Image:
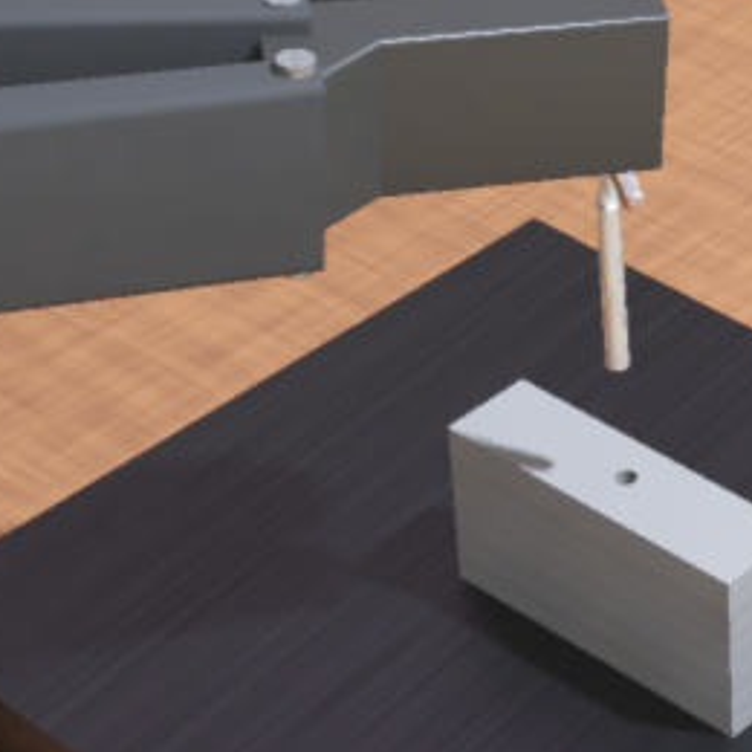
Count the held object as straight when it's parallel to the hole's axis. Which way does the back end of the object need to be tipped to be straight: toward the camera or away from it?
The back end needs to be tipped toward the camera.
